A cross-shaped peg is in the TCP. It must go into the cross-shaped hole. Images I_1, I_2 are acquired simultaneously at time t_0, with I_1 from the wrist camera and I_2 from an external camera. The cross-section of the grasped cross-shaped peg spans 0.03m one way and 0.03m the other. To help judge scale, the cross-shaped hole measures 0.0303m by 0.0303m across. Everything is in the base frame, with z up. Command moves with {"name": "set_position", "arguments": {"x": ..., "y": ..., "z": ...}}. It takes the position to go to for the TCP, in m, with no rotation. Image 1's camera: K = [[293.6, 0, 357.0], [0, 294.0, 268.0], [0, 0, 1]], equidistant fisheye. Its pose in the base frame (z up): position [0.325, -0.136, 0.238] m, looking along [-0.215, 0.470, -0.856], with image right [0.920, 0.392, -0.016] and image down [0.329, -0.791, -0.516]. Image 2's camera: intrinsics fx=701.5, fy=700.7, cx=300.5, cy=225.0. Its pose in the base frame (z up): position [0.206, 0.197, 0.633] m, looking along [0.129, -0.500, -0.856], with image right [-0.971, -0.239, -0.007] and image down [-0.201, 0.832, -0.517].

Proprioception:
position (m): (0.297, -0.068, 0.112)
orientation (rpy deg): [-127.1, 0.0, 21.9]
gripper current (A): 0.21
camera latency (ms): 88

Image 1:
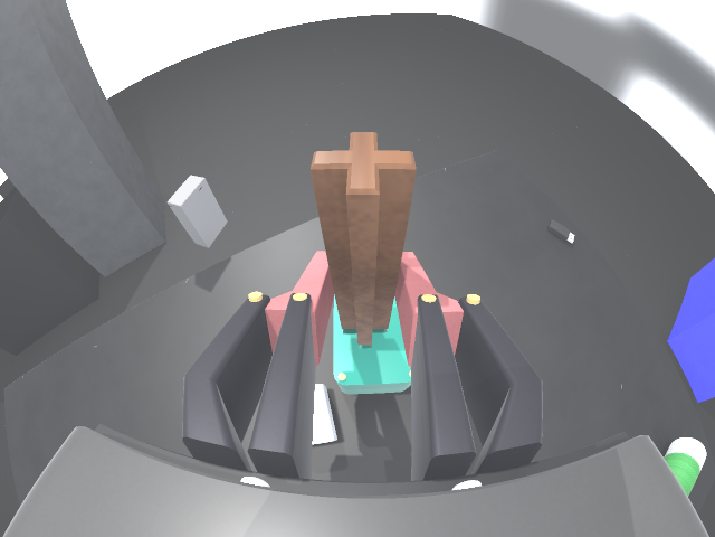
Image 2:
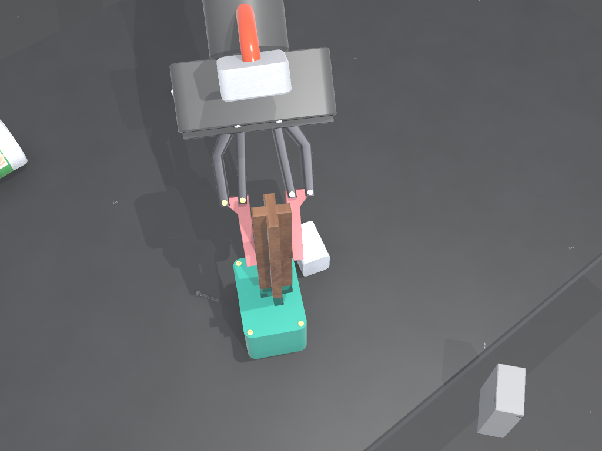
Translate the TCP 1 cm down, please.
{"name": "set_position", "arguments": {"x": 0.297, "y": -0.068, "z": 0.102}}
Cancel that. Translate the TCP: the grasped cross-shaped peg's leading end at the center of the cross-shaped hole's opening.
{"name": "set_position", "arguments": {"x": 0.296, "y": -0.067, "z": 0.100}}
